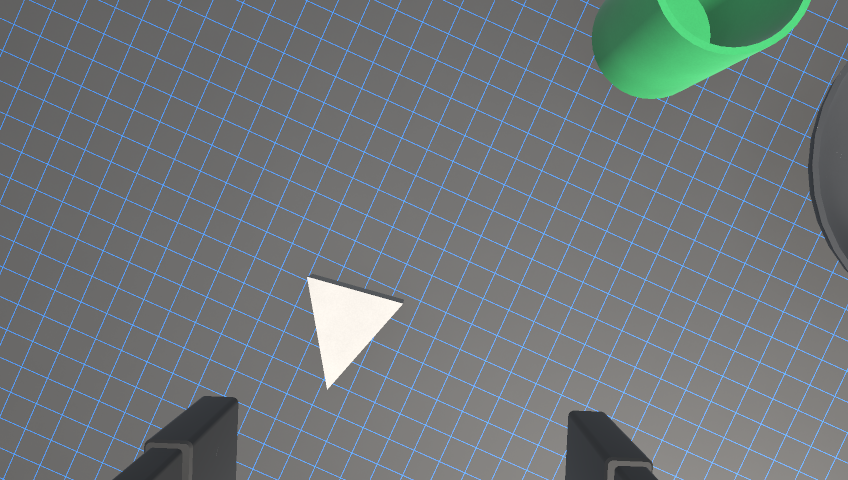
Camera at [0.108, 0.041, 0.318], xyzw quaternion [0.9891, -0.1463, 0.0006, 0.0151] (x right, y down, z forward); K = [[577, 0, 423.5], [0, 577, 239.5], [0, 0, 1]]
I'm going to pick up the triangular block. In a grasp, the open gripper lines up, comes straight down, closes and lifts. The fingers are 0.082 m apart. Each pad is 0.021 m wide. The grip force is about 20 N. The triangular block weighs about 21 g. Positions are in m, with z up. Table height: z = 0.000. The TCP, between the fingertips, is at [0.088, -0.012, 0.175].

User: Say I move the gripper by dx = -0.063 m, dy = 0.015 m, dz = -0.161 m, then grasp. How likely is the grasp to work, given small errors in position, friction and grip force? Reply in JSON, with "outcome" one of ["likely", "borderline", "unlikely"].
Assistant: {"outcome": "unlikely"}

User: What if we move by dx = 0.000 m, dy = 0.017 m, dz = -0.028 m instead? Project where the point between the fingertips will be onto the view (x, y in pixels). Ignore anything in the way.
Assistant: [388, 360]

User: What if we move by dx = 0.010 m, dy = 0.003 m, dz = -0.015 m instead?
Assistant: [434, 408]

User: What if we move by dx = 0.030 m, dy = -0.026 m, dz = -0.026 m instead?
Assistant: [527, 469]
